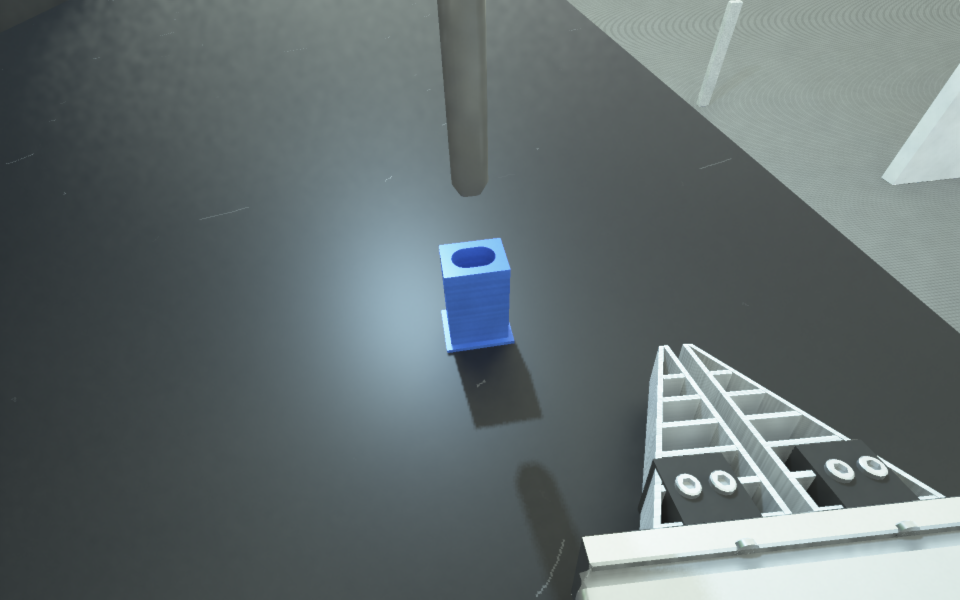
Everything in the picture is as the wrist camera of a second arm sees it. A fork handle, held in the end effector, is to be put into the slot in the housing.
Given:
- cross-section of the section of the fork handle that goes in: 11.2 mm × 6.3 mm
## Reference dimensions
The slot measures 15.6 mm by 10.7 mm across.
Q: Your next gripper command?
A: It's lined up and straight, so push it straight in.

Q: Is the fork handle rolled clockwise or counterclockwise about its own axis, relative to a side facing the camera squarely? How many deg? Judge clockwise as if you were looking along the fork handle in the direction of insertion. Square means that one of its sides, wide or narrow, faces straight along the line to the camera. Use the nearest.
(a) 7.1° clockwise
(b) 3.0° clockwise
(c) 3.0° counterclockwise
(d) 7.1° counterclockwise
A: d
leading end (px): (470, 193)
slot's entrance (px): (473, 257)
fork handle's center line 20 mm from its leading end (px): (467, 130)
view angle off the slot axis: 50.0°
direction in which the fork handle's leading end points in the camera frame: [0.03, 0.70, 0.71]
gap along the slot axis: 25.7 mm
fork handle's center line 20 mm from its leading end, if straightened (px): (467, 130)
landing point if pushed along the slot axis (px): (473, 257)
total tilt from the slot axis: 0.0°
